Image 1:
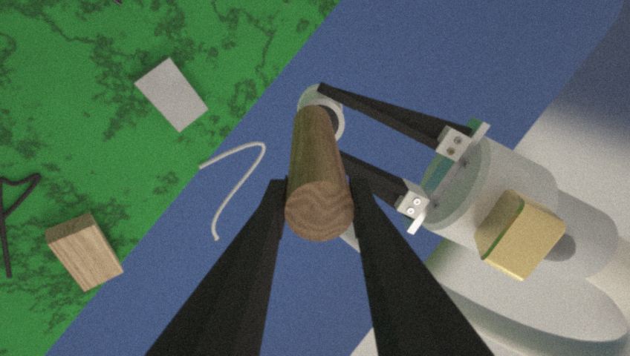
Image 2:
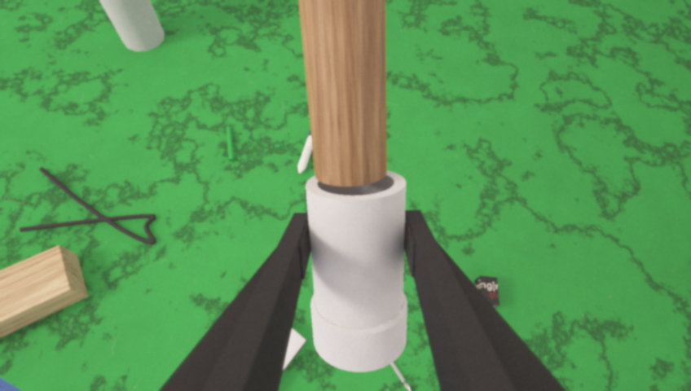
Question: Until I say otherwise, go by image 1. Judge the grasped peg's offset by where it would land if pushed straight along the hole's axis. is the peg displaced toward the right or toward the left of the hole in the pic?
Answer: toward the left
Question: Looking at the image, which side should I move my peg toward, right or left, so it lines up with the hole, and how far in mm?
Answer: Right, 4.7 mm
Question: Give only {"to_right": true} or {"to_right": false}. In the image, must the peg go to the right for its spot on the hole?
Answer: {"to_right": true}
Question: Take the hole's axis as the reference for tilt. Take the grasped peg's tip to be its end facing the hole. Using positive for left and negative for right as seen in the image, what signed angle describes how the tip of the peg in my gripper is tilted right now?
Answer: 2.4°
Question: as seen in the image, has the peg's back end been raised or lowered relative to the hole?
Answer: it's been lowered.
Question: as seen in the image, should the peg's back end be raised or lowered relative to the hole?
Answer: it should be raised.
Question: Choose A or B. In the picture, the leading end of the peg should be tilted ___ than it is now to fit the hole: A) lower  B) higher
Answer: A
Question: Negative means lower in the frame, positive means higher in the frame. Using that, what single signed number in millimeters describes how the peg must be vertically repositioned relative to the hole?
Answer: -0.7 mm
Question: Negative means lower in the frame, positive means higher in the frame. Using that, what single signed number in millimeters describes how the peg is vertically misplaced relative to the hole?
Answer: +0.7 mm
